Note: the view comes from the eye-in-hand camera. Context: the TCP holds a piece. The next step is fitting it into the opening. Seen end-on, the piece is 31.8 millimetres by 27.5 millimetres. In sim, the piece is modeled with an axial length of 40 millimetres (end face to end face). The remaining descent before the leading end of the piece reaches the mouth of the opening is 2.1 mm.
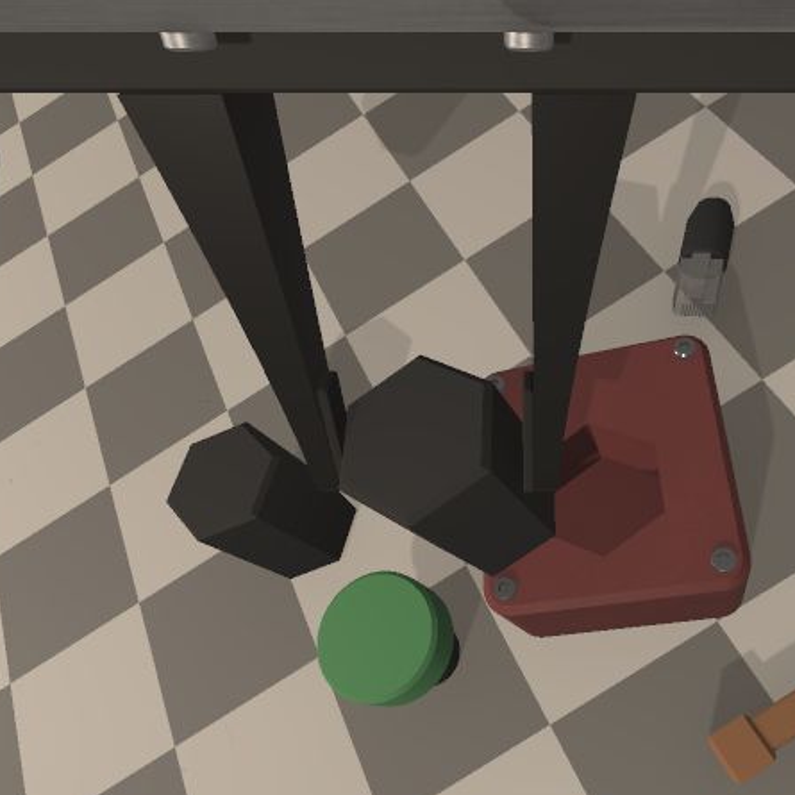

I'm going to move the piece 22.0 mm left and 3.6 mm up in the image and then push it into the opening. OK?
No. That move goes the wrong way. Swing the piece's back end 4° right, pivoting on its bottom. Twist it 4° counterclockwise, as seen from its back end. Shift the piece 22.0 mm right and 3.6 mm up in the image. Then push it straight in.
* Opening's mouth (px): (596, 487)
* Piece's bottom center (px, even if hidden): (496, 507)
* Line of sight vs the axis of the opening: 24°
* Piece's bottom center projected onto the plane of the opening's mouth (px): (499, 510)
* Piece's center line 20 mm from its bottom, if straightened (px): (466, 472)
